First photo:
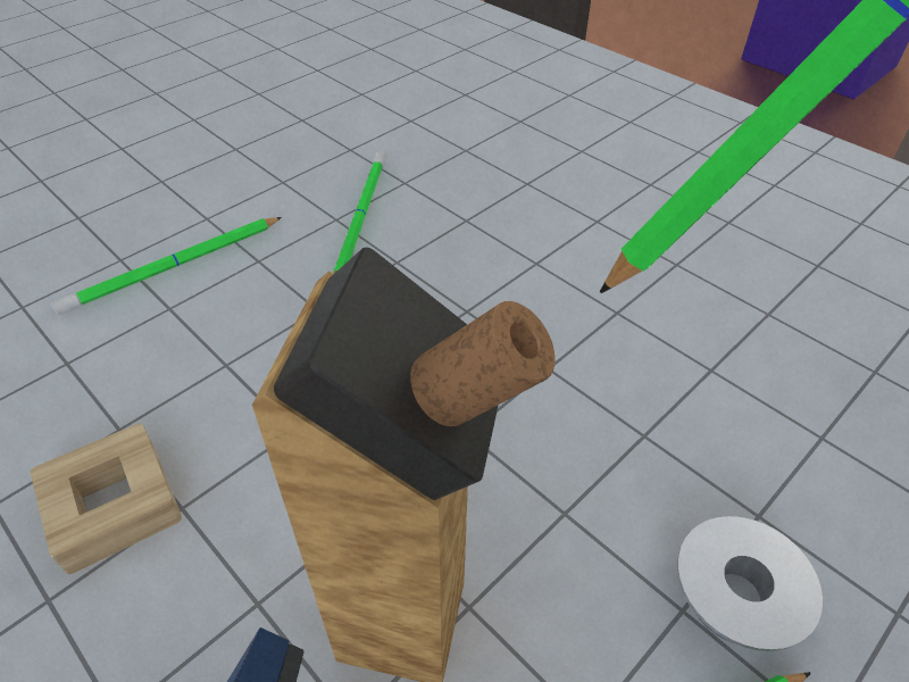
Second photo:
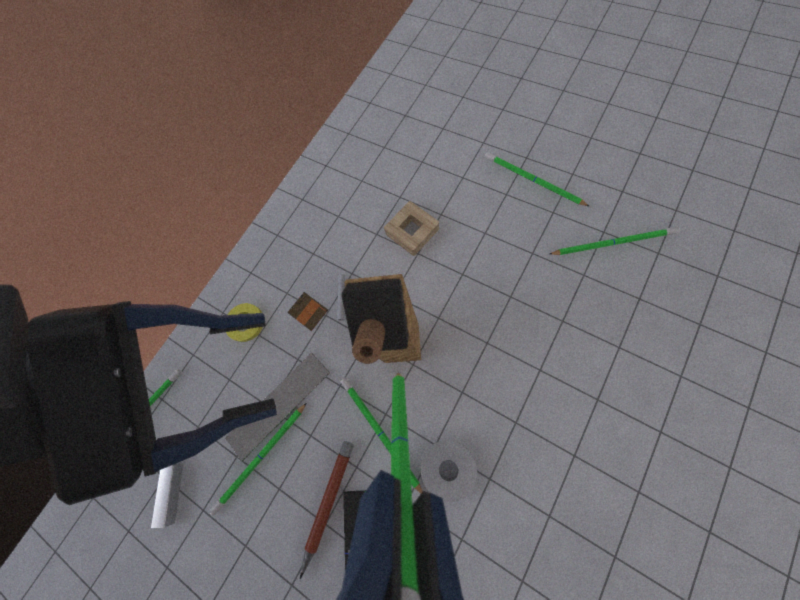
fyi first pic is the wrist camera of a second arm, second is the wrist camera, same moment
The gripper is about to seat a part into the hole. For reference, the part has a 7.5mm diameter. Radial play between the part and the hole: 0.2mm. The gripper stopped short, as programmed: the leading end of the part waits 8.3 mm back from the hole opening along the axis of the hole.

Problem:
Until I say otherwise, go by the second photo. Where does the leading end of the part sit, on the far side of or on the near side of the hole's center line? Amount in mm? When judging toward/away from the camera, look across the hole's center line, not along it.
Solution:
Far side, 5 mm
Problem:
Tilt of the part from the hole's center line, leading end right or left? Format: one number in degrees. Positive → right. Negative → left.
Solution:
-2
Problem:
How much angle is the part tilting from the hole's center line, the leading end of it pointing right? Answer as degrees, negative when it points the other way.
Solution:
-2
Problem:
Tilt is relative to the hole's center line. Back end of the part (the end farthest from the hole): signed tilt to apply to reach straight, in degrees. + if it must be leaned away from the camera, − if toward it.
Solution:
13°
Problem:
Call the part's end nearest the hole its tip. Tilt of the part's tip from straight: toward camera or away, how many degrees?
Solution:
Away, 13°
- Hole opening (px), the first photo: [525, 340]
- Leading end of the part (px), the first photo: [600, 292]
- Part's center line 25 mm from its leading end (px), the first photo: [682, 210]
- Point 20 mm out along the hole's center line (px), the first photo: [603, 294]
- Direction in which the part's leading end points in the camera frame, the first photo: [-0.49, 0.59, 0.64]
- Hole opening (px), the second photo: [366, 351]
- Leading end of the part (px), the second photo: [398, 372]
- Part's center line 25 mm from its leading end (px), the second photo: [398, 392]
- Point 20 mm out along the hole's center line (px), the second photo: [361, 371]
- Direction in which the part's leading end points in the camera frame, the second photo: [-0.01, -0.19, 0.98]
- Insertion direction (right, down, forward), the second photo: [0.06, -0.40, 0.92]
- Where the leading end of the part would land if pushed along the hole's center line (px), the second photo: [399, 364]
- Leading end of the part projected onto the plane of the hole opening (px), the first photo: [572, 309]
